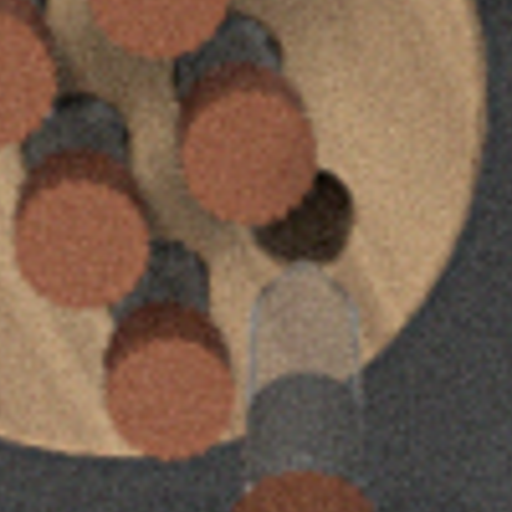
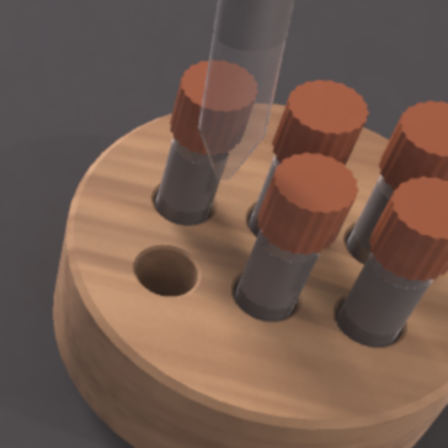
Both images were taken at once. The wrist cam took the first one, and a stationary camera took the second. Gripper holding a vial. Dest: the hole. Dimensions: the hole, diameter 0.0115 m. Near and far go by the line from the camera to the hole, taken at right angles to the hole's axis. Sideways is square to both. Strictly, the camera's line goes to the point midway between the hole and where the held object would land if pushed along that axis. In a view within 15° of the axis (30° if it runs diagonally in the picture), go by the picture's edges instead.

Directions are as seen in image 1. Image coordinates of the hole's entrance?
(304, 216)
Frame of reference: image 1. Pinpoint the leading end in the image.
(304, 272)
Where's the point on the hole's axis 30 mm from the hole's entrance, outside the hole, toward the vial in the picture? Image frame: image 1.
(334, 316)
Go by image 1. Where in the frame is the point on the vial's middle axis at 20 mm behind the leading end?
(304, 381)
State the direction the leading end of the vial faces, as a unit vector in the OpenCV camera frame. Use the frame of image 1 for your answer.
[0.00, -0.62, 0.79]
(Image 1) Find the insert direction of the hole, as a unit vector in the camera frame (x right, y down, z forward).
[-0.10, -0.48, 0.87]
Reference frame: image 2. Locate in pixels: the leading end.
(223, 175)
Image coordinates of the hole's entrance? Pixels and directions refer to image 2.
(167, 270)
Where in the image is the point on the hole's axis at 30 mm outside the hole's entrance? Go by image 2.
(201, 159)
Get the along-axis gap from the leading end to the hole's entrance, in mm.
26.6
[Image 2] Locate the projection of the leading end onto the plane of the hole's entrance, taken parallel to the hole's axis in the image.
(190, 273)
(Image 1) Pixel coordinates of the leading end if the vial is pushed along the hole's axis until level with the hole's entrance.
(280, 186)
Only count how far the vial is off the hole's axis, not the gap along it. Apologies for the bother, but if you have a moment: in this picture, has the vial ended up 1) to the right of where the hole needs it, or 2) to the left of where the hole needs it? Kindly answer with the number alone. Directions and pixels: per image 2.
1
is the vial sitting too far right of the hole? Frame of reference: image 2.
yes
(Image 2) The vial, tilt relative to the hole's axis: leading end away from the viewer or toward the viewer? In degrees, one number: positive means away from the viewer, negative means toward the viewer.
-9
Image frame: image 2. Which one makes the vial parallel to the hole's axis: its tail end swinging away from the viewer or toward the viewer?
toward
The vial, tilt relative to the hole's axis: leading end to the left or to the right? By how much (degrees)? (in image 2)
6° right
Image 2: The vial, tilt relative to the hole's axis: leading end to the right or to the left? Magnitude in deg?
6° right
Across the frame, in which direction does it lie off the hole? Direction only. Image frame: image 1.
left
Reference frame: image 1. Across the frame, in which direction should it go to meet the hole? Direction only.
right
